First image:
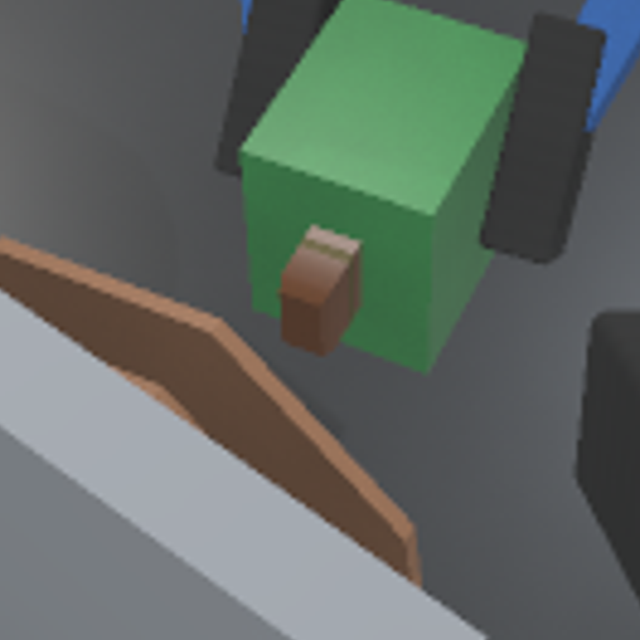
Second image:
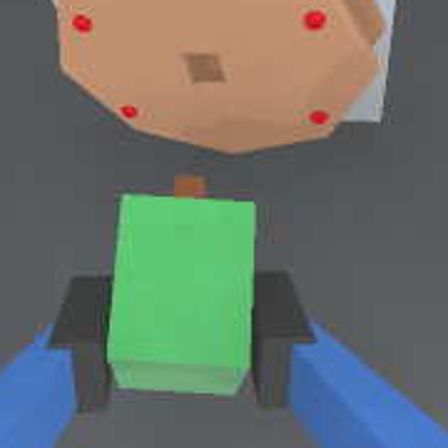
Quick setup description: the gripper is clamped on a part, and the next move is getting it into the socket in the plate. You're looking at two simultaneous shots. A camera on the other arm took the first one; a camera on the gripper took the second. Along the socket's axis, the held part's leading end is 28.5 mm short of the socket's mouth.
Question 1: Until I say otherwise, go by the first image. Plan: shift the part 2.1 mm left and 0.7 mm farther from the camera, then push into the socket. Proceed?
No. That move goes the wrong way. Tilt the part's tail end 7.4° right, pivoting on its tip. Roll it 14.0° counterclockwise, as seen from its tail end. Move the part 2.1 mm right and 0.7 mm farther from the camera. Then slide it straight in.

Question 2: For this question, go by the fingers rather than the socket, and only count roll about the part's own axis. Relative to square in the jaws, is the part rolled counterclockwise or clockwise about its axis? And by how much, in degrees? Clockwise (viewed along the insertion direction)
1.1° clockwise
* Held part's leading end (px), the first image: (300, 324)
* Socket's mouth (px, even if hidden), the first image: (173, 501)
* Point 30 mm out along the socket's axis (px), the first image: (319, 330)
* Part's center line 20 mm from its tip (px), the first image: (370, 210)
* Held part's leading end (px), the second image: (189, 186)
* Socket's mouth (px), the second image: (205, 72)
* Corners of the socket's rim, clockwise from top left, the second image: (181, 53), (217, 53), (227, 90), (194, 90)
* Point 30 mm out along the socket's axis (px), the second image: (181, 195)
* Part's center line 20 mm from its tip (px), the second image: (184, 275)
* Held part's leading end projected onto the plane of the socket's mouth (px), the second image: (212, 69)
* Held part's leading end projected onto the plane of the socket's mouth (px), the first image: (161, 487)
